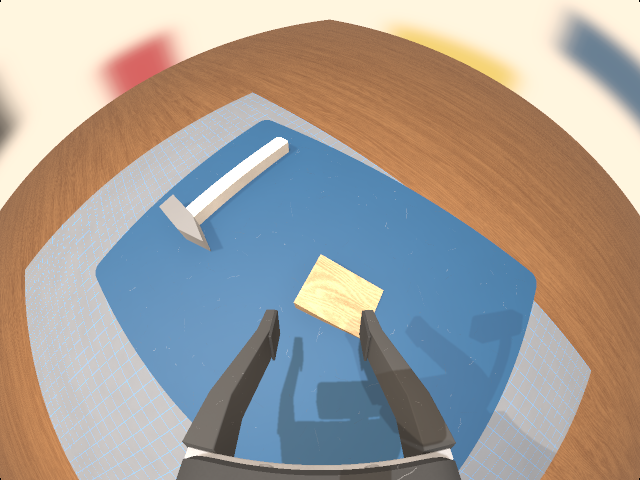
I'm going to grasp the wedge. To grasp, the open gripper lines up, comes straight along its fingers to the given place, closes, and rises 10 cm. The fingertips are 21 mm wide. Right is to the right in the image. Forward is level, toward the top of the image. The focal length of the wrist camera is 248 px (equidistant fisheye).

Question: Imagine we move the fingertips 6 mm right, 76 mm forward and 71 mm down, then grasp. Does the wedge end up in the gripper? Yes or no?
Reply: No

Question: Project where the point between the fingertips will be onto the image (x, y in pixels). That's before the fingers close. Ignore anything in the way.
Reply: [325, 262]
